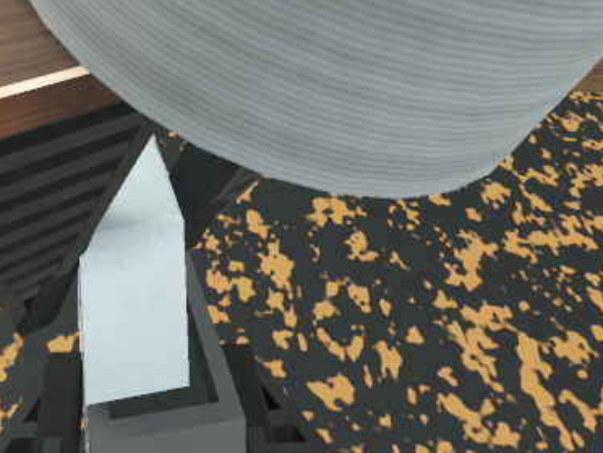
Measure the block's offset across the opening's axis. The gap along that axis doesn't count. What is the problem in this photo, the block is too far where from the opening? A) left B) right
A
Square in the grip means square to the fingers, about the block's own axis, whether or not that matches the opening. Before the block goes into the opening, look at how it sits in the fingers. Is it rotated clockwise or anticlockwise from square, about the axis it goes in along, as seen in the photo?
It's rotated clockwise from square.
